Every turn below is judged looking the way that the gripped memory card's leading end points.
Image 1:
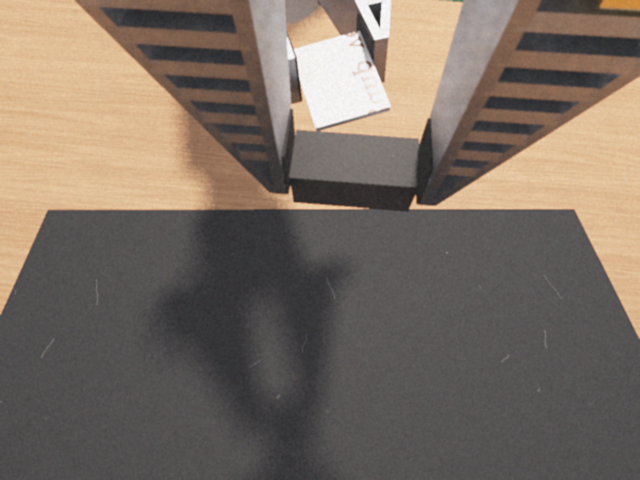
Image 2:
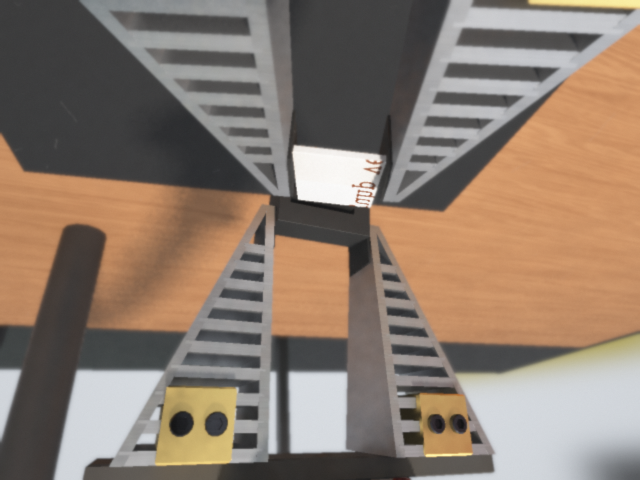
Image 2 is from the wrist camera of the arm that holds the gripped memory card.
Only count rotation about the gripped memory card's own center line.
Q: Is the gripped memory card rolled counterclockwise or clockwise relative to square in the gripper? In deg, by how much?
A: 4° clockwise
